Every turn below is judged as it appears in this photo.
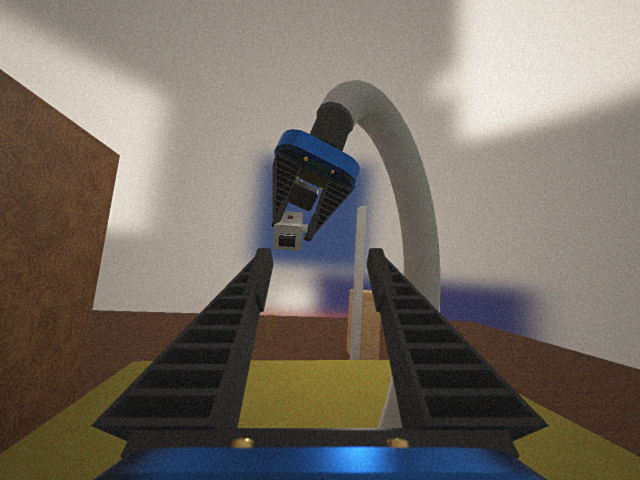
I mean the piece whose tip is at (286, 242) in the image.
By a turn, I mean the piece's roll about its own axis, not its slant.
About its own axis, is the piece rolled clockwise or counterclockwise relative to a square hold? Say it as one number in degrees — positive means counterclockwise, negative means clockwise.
20

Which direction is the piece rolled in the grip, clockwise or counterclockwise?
Counterclockwise
